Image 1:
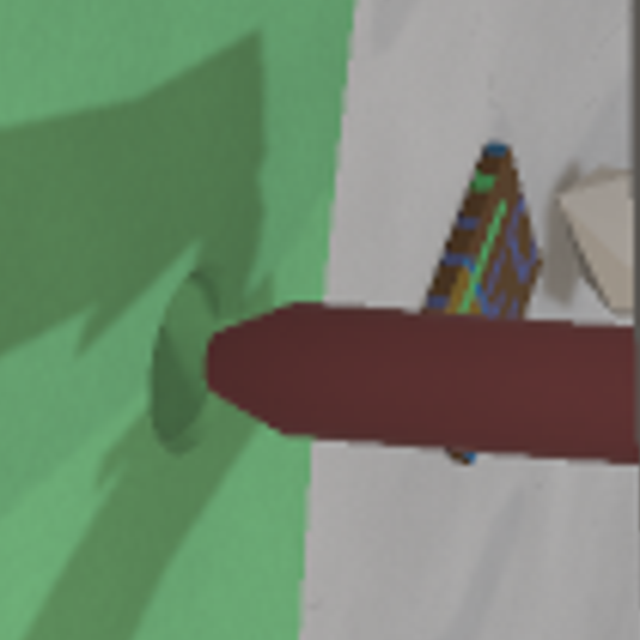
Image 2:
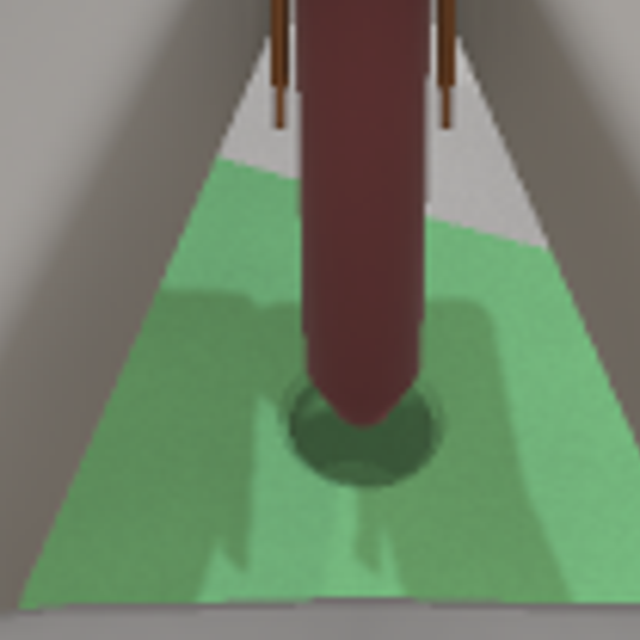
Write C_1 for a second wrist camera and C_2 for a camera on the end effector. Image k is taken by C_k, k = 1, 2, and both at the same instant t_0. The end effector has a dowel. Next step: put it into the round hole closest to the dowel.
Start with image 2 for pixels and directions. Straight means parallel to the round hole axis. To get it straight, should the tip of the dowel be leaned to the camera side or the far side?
Lean it 7.2° to the far side.
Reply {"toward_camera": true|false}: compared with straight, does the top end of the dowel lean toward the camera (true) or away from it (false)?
{"toward_camera": false}
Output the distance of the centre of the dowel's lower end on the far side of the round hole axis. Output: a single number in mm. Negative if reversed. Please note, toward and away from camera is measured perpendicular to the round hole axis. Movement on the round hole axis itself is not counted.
+0.1
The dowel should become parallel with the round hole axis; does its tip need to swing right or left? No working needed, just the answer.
Left
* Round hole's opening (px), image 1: [195, 358]
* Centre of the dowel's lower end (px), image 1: [215, 362]
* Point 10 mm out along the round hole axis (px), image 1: [330, 388]
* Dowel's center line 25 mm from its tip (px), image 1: [582, 391]
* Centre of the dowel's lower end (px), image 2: [362, 407]
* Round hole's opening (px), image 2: [361, 419]
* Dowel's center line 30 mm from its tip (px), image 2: [362, 119]
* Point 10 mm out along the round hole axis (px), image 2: [369, 346]
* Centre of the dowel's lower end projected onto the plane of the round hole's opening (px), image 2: [361, 418]
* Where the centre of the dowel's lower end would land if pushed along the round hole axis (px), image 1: [195, 358]
